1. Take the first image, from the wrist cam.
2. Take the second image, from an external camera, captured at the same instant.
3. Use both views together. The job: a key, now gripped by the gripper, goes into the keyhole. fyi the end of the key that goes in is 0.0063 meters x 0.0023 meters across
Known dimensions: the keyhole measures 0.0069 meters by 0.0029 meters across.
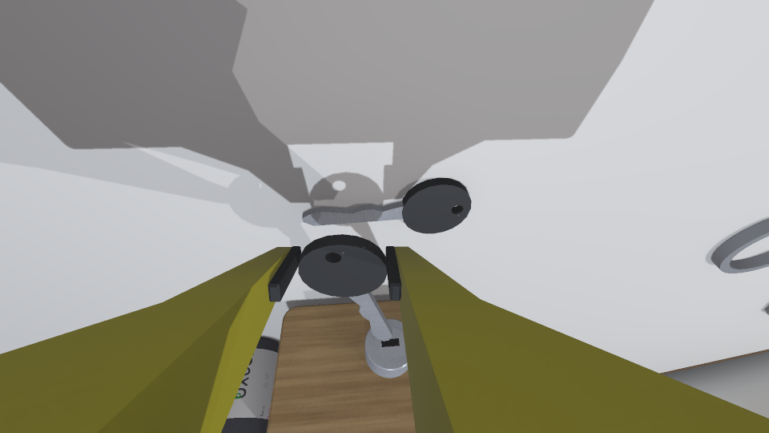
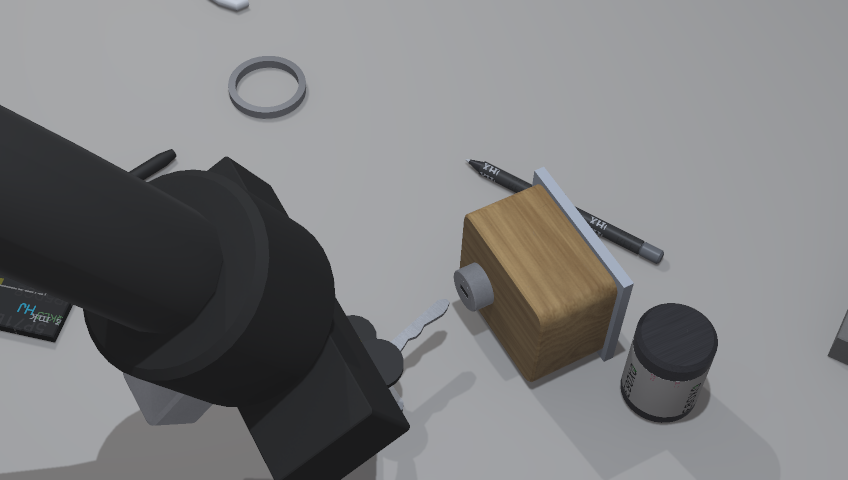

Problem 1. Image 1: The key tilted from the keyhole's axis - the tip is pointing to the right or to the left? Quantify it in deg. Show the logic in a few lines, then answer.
Tip at (385,337)
50 mm back along its center line: (334,253)
If it were straight, that would be at (394,254)
The difference has a component of 60.0 px to the left
At about 4.06 px/mm, that's 60.0 / 4.06 = 14.8 mm
Its back end leans asin(14.8 / 50) = 17° that way, so its tip points to the right
Final answer: 17° right
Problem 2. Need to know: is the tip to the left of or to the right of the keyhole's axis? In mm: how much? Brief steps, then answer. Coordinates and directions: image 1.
Tip at (385,337), keyhole at (390,342)
Gap along the axis ≈ 9.7 mm
Pushed straight in, it lands at (384,347)
Its miss has a component of 4.9 px to the left
Scale that way ≈ 2.6 px/mm
Offset = 4.9 / 2.6 = 1.9 mm
Final answer: 1.9 mm left
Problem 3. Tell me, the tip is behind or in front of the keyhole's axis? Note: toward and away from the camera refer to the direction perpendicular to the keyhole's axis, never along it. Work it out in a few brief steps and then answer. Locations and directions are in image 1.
Image 1: tip at (385,337), keyhole at (390,342)
Image 2: tip at (447,301), keyhole at (464,291)
Let g be the gap along the axis, d the offset away from image 1's camera, and s the offset to the right in image 1
s ≈ -1.9 mm
In image 1 it looks 1.4 mm out along the axis: 0.36 g + 0.93 d + 0.02 s = 1.4
In image 2 it looks 8.4 mm out along the axis: 0.95 g + 0.3 d + 0.09 s = 8.4
Solving: g = 9.7 mm, d = -2.2 mm
Final answer: in front
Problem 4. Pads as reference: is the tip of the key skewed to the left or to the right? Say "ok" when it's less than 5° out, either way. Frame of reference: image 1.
right
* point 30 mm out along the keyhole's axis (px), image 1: (395,305)
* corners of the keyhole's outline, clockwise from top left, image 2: (460,283), (468,295), (468,298), (460,287)
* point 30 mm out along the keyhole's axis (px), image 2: (404,317)
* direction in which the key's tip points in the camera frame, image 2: [0.70, -0.60, 0.39]
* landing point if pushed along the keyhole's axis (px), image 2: (467,292)
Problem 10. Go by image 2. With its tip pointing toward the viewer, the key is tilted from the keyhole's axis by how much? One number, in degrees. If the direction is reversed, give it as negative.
-5
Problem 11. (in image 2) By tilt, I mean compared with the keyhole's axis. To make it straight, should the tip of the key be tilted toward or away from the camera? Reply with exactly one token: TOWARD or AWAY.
TOWARD
